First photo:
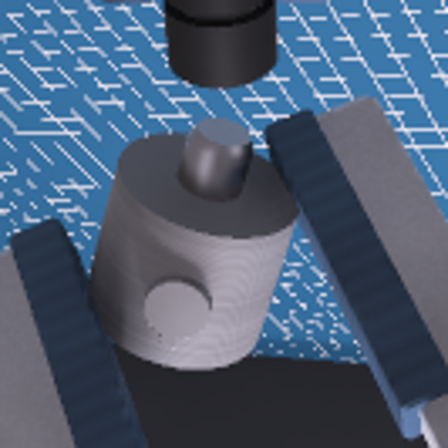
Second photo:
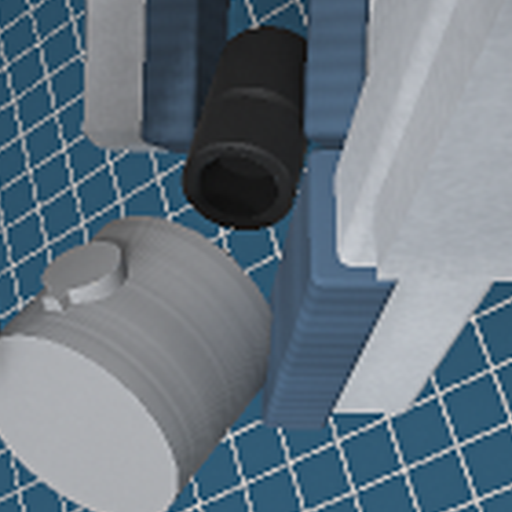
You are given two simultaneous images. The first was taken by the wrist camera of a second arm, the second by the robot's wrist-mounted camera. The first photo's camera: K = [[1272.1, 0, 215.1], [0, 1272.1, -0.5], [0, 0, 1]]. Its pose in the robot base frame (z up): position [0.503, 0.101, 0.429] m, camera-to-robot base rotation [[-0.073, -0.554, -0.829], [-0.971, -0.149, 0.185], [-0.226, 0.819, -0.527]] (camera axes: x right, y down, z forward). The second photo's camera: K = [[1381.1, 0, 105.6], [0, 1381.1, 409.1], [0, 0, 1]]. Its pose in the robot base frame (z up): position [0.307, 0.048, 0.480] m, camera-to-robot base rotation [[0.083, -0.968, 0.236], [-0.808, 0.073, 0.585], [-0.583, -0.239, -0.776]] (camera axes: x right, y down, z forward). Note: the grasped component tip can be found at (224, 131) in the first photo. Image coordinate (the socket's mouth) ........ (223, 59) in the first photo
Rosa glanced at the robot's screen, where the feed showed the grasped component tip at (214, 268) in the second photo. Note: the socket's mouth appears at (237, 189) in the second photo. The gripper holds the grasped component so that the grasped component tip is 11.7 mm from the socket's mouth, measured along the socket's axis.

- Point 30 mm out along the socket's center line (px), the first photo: (235, 248)
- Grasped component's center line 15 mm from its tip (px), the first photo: (196, 228)
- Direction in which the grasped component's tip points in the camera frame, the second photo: [0.55, -0.64, 0.54]
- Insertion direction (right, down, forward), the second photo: [0.25, -0.76, 0.60]
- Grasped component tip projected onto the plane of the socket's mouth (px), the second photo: (235, 198)
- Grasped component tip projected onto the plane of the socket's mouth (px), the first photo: (219, 54)
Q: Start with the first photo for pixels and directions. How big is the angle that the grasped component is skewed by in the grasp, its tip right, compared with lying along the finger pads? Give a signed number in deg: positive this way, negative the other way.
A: 32
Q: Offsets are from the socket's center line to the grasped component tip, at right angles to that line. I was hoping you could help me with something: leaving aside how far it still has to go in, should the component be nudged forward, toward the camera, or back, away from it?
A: forward
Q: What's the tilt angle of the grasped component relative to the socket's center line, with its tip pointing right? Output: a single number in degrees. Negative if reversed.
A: 18
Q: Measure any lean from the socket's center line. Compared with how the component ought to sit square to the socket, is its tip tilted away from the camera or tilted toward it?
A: Away from the camera
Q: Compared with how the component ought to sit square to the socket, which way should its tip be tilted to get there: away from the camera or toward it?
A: Toward it
